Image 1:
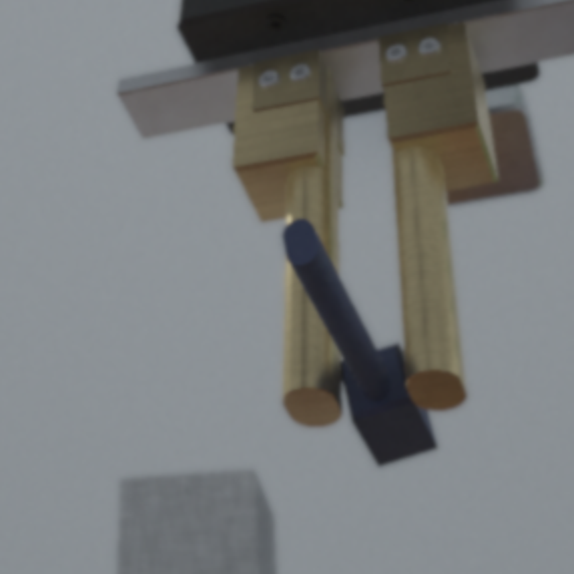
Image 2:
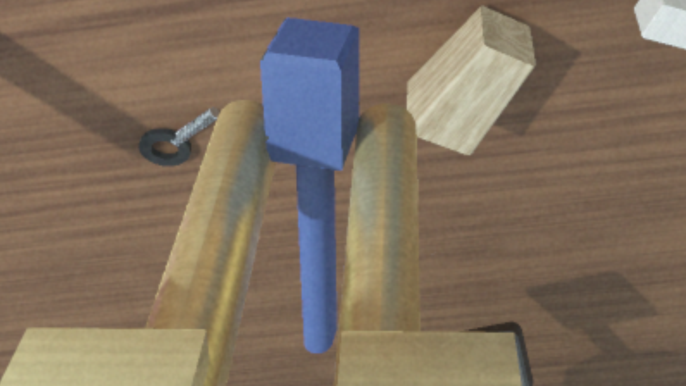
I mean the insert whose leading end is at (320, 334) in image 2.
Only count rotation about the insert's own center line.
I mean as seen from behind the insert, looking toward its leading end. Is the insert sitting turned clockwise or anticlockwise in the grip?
Clockwise
